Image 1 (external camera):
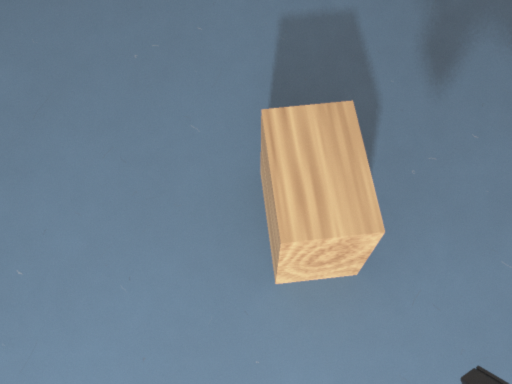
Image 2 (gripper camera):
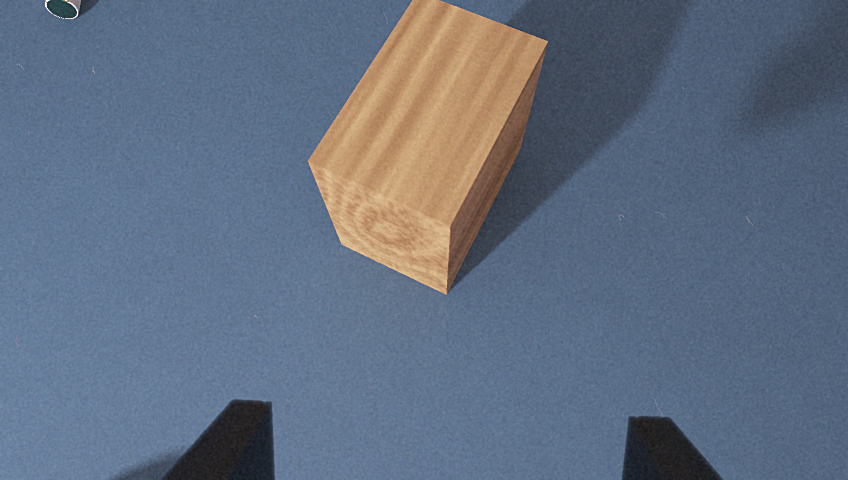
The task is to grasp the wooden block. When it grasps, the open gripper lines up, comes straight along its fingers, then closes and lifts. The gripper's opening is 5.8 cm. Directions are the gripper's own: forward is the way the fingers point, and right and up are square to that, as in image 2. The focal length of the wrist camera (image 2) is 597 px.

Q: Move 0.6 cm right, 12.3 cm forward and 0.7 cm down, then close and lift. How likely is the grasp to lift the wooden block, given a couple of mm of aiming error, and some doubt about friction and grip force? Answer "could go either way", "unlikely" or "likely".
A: unlikely

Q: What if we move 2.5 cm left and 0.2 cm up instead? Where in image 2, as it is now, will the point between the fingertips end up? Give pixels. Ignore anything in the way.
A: (298, 443)

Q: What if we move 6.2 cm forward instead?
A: (447, 322)

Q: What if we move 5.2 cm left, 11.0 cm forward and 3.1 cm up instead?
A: (295, 177)

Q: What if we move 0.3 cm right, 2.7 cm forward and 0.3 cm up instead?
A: (462, 369)
